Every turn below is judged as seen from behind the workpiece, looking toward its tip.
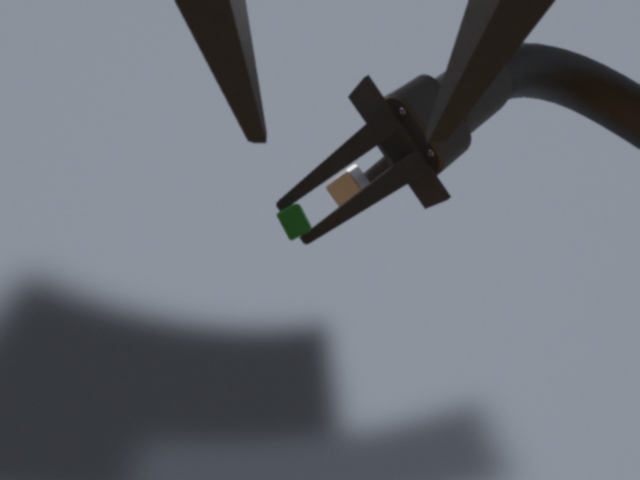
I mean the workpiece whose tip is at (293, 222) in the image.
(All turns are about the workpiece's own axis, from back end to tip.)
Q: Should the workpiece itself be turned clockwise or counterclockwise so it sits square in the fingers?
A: Clockwise
